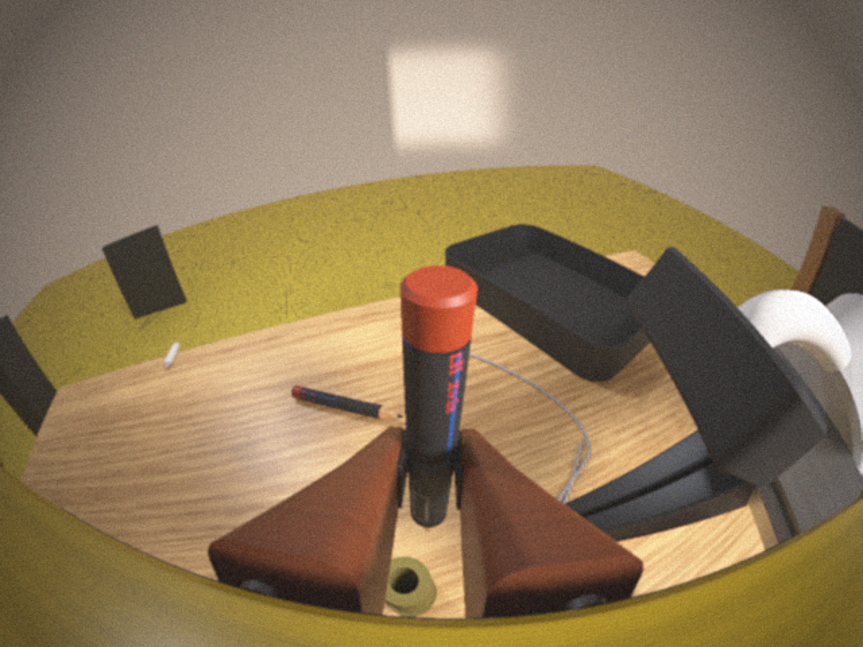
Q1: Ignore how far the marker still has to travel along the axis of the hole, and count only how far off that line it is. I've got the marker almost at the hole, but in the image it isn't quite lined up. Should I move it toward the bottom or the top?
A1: bottom
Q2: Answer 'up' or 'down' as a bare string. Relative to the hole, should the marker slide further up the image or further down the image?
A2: down
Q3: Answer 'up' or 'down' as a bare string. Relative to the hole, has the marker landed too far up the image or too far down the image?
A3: up
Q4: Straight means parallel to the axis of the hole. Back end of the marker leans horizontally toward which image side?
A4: Right
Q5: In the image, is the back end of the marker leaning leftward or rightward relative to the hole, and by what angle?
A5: Rightward, 3°
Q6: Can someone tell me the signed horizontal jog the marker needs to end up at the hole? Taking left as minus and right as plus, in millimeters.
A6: -15.3 mm
